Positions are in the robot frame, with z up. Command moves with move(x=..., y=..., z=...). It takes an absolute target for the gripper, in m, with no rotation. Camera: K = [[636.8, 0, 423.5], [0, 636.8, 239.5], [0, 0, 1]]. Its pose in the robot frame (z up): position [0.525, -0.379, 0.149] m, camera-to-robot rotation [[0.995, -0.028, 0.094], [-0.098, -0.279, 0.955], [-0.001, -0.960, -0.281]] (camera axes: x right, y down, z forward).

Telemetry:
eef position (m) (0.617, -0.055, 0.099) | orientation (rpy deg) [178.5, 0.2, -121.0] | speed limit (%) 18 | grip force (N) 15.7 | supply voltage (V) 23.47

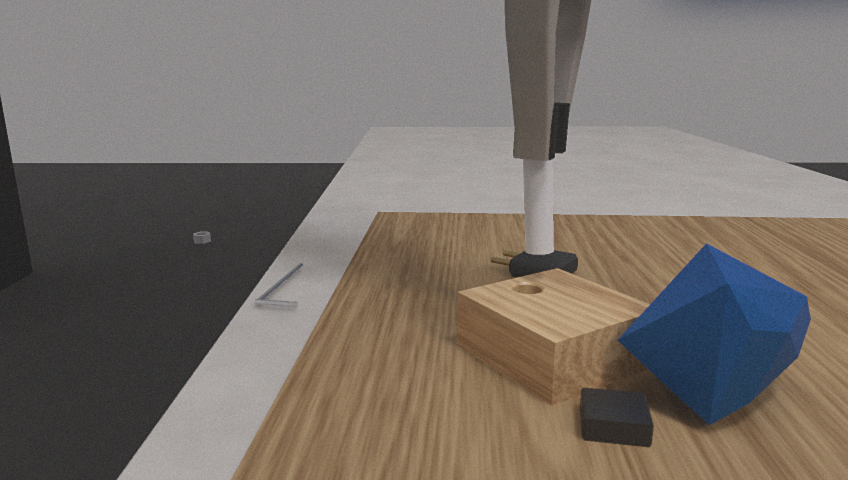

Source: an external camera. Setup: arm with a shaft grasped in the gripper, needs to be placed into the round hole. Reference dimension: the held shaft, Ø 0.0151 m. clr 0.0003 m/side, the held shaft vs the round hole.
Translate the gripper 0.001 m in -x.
move(x=0.616, y=-0.055, z=0.099)

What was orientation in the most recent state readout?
[178.5, 0.2, -121.0]
